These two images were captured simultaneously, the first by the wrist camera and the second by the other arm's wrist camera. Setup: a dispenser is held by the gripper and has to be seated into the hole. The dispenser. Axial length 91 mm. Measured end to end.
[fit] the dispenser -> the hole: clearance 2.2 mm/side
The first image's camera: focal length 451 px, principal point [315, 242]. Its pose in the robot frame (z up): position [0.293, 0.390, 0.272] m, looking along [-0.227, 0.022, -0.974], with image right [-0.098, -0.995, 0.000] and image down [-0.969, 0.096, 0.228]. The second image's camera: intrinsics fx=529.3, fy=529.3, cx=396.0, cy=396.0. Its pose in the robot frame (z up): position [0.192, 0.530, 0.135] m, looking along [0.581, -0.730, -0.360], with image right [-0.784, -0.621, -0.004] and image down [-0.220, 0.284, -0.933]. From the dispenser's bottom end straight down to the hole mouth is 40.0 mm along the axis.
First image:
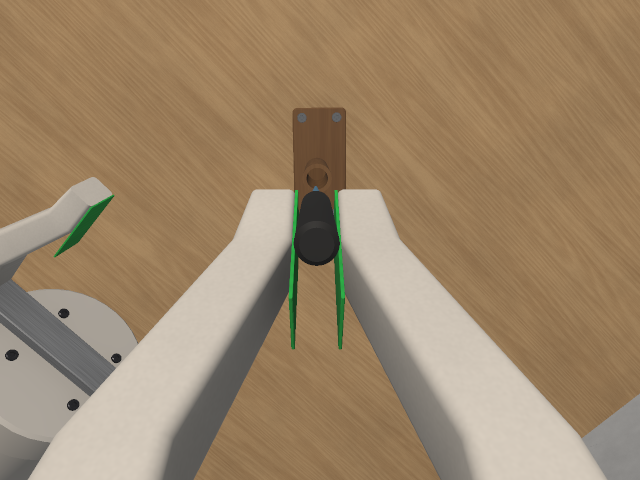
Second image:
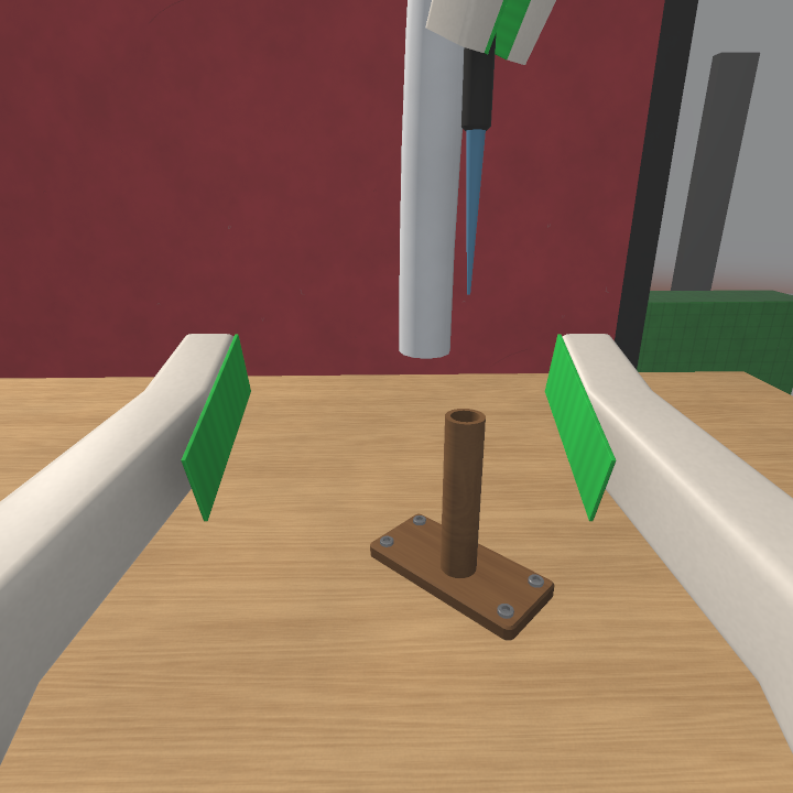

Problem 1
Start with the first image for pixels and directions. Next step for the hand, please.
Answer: It's lined up and straight, so guide it straight in.

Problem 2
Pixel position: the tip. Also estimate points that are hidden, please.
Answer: [315, 187]

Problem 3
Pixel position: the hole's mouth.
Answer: [317, 178]

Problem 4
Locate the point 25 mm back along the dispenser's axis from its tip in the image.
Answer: [315, 196]

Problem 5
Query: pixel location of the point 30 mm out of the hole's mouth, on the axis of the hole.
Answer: [317, 185]

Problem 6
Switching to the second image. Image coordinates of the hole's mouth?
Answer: [465, 416]

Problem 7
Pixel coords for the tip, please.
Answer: [468, 294]

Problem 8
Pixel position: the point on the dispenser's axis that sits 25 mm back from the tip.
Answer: [472, 206]

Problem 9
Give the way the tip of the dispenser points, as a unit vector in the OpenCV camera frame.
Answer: [0.00, 0.93, 0.36]

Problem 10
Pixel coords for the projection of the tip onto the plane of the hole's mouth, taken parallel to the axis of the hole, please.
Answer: [463, 416]

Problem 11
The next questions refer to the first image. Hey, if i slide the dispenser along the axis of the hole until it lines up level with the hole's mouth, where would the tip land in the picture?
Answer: [315, 177]
